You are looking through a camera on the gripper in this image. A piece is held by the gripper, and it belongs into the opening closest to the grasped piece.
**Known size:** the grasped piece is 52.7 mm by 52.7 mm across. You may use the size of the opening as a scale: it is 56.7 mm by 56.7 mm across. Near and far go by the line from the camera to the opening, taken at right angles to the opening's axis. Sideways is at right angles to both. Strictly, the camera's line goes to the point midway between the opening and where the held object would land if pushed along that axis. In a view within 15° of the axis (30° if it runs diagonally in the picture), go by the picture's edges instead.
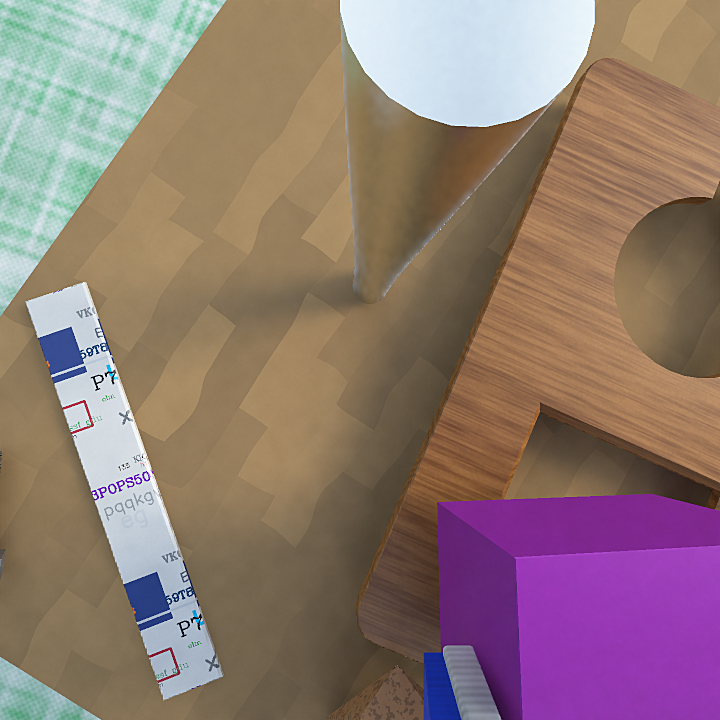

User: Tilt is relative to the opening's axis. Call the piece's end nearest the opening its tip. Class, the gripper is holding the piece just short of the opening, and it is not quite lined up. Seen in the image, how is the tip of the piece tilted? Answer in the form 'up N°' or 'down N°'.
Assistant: down 6°
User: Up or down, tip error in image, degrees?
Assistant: Down 6°
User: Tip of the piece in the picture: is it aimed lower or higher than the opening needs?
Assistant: lower
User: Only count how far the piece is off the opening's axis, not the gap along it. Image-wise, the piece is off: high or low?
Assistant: Low
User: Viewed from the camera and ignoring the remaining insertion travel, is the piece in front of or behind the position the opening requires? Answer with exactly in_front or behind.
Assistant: in_front
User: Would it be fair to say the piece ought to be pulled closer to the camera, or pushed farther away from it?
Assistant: pushed
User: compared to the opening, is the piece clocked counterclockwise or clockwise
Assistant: counterclockwise
